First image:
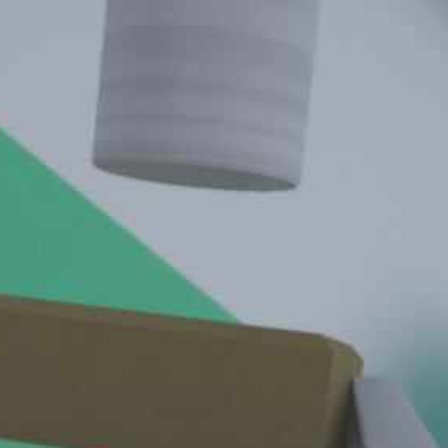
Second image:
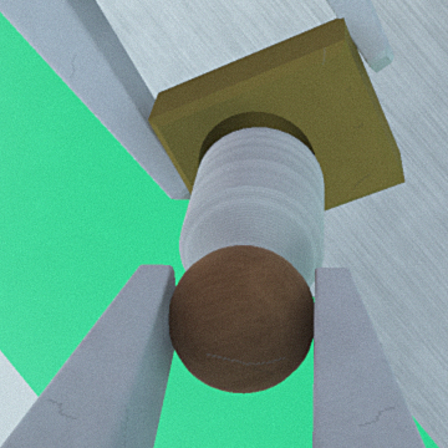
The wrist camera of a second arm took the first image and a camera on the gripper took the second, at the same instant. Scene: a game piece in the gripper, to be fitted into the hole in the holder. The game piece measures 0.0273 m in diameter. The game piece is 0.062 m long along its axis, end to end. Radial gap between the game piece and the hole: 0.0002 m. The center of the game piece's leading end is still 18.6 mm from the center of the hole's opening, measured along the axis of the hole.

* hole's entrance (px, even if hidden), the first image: (212, 324)
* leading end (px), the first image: (196, 177)
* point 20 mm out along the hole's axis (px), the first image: (232, 175)
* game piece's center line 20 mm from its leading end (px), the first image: (211, 21)
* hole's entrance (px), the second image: (257, 165)
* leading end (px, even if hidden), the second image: (260, 185)
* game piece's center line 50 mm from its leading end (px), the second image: (242, 320)
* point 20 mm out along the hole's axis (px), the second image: (251, 209)
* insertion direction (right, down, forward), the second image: [0.04, -0.55, 0.83]
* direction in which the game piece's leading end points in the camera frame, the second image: [0.04, -0.51, 0.86]
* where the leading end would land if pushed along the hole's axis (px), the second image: (264, 145)
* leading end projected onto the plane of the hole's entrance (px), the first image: (177, 319)

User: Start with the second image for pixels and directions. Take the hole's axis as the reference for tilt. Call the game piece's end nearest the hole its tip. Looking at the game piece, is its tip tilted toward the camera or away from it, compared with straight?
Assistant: away

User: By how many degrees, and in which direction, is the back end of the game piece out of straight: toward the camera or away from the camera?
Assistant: 3°, toward the camera

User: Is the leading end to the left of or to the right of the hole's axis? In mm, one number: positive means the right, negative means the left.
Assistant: 1.2

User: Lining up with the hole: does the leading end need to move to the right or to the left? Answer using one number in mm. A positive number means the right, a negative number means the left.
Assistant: -1.2

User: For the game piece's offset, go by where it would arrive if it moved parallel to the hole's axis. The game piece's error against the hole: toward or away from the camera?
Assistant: Toward

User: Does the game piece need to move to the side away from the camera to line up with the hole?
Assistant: Yes

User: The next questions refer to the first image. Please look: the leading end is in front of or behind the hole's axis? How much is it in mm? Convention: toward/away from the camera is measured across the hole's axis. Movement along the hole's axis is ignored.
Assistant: in front, 3.0 mm
